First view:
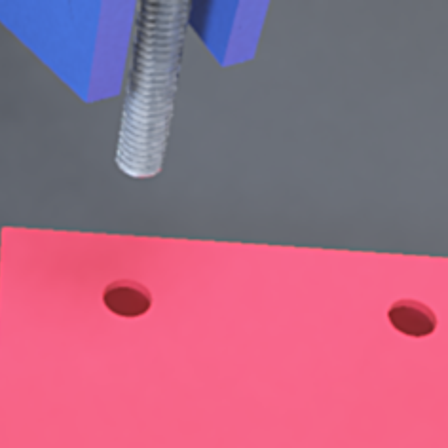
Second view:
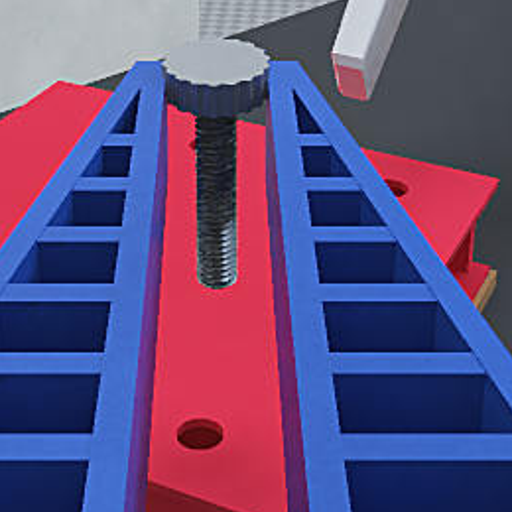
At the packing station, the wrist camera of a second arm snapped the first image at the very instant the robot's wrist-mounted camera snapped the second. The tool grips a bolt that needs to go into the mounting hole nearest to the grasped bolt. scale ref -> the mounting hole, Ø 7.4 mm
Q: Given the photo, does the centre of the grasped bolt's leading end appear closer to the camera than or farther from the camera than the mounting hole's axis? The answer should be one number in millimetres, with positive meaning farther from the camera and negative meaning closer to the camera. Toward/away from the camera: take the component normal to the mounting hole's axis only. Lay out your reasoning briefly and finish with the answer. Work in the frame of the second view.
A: The second view: lower end at (216, 278), mounting hole at (200, 434)
The first view: lower end at (139, 162), mounting hole at (127, 298)
Let g be the gap along the axis, d the offset away from the second view's camera, and s the offset to the right in the second view
s ≈ 2.6 mm
In the second view it looks 21.7 mm out along the axis: 0.77 g + 0.64 d - 0.01 s = 21.7
In the first view it looks 17.1 mm out along the axis: 0.66 g - 0.6 d - 0.44 s = 17.1
Solving: g = 27.9 mm, d = 0.3 mm
Answer: 0.3

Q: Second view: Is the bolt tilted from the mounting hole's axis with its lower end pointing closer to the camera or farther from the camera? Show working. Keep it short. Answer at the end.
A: Lower end at (216, 278)
30 mm back along its center line: (216, 95)
If it were straight, that would be at (216, 91)
The difference has a component of 3.4 px closer to the camera
At about 3.21 px/mm, that's 3.4 / 3.21 = 1.1 mm
Its back end leans asin(1.1 / 30) = 2° that way, so its lower end points farther from the camera
Answer: farther
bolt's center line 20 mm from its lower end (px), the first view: (160, 28)
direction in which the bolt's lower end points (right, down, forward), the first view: [-0.05, 0.58, 0.81]
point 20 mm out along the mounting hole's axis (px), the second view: (199, 326)
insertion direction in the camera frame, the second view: [0.00, 0.91, 0.42]
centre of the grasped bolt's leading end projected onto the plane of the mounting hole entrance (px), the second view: (216, 431)
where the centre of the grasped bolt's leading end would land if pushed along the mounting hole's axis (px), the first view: (113, 305)
